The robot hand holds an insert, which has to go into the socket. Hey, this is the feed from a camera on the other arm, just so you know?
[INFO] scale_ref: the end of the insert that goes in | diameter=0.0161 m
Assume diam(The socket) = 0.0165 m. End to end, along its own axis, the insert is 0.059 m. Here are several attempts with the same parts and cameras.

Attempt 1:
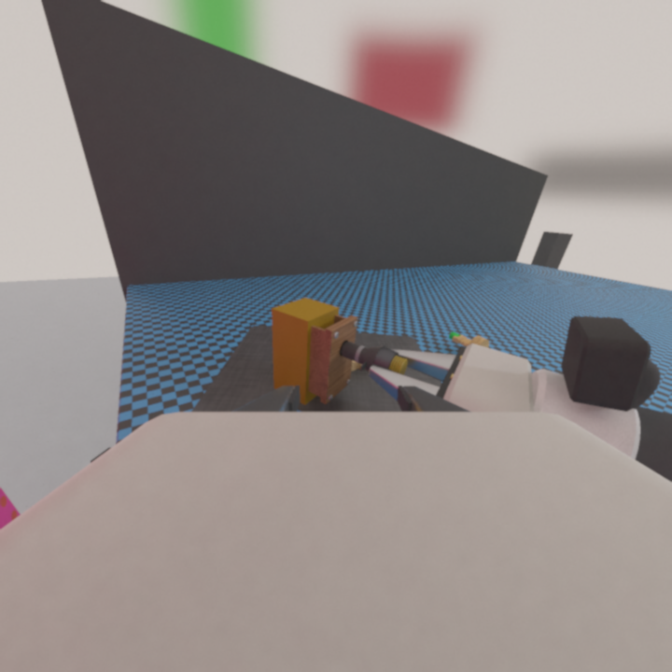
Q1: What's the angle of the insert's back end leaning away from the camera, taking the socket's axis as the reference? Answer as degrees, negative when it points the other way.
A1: 0
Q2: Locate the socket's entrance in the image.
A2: (344, 348)

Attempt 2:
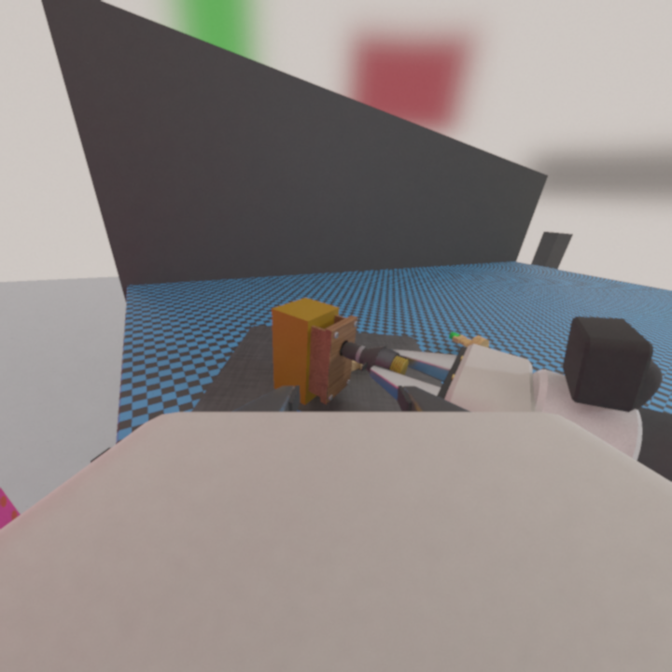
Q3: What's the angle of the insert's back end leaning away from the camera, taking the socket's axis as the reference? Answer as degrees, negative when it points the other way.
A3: 0
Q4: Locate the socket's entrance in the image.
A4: (344, 348)

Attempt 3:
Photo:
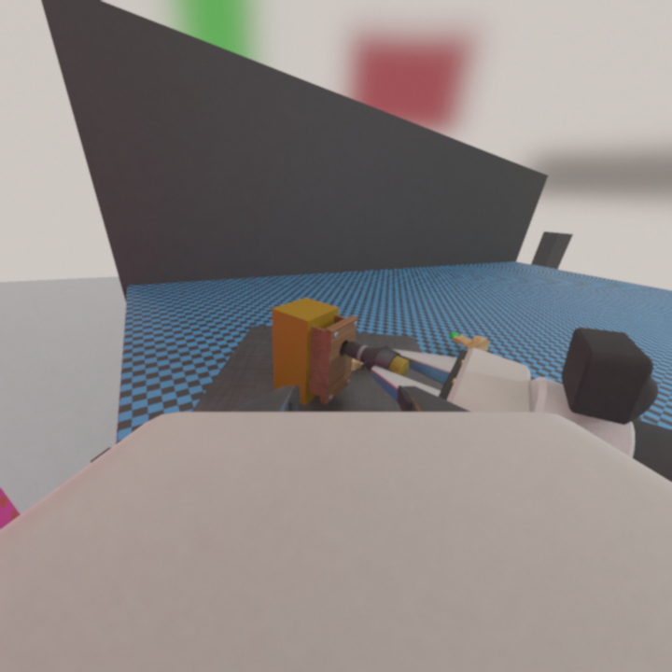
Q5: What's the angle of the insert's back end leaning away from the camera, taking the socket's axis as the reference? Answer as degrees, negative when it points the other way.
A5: -5
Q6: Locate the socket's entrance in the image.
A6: (344, 348)

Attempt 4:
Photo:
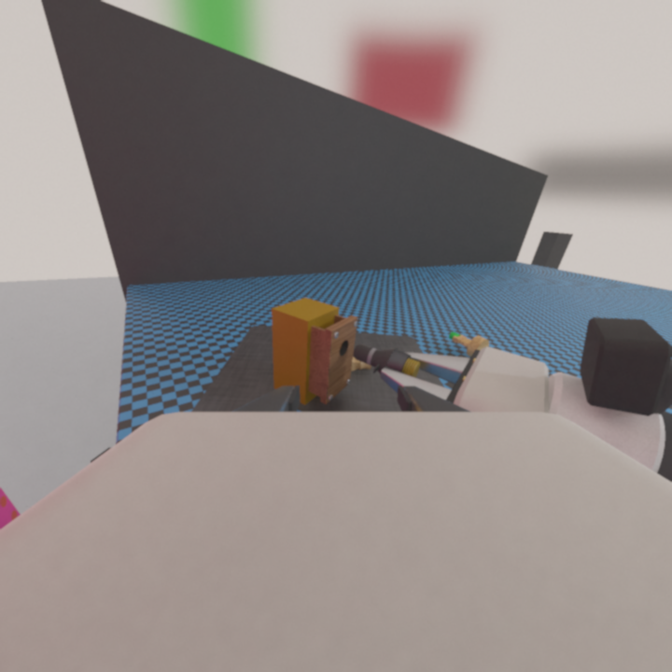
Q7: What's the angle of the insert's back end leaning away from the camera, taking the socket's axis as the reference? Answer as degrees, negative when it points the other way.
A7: 0
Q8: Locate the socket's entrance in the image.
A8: (344, 348)

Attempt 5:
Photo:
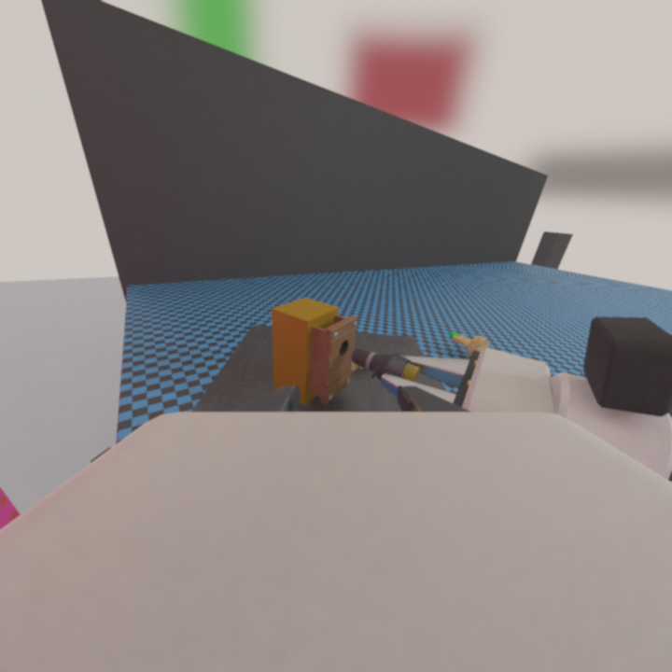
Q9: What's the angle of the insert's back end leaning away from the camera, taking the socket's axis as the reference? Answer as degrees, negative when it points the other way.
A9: -1
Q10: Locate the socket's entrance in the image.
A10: (344, 348)

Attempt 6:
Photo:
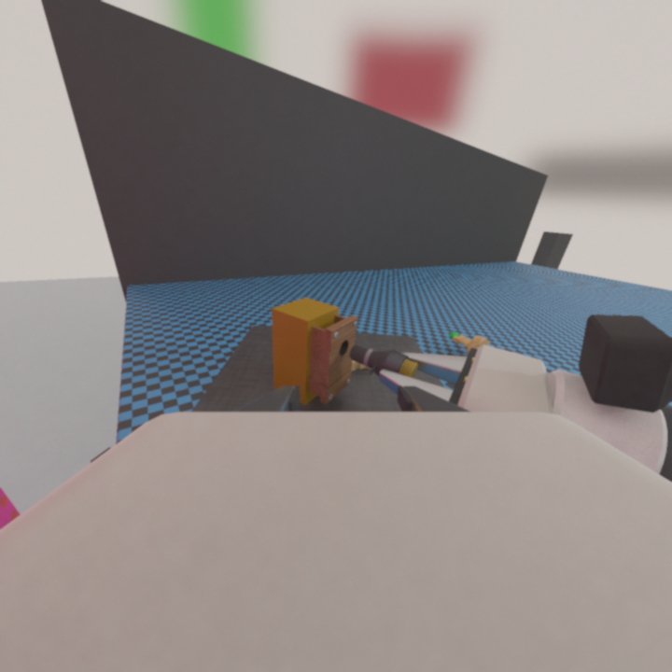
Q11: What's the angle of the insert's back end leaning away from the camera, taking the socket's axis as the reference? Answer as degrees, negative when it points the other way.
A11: 0
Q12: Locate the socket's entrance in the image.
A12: (344, 348)

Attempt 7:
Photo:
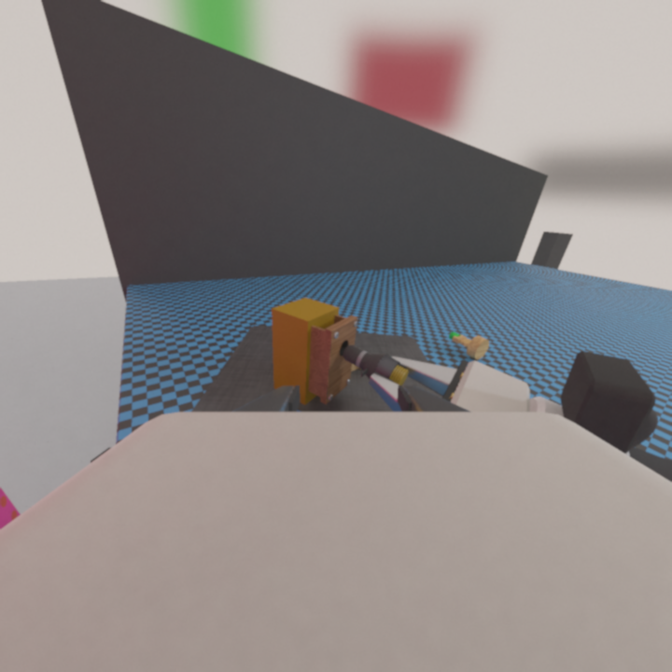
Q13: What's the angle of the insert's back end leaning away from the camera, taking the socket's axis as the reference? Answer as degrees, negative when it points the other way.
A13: 2
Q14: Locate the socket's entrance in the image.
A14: (344, 348)

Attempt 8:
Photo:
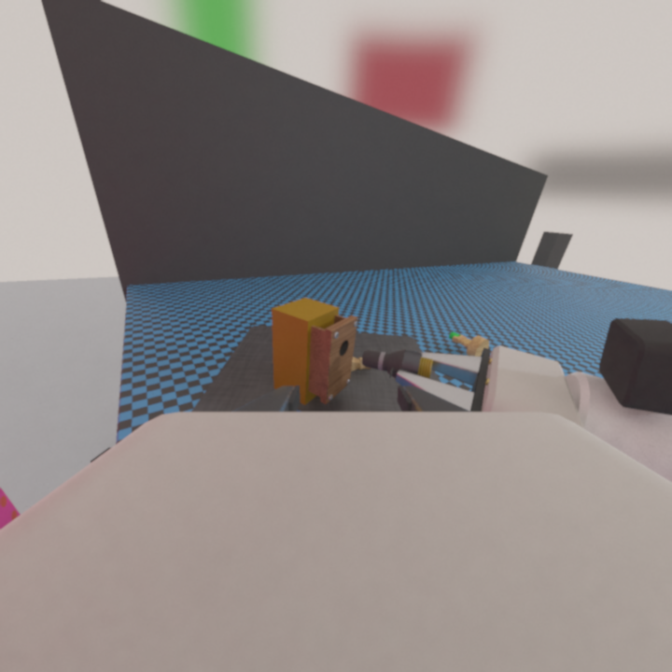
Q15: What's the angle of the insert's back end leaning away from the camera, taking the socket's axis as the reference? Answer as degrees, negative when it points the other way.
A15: 6
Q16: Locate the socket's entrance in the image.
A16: (344, 348)
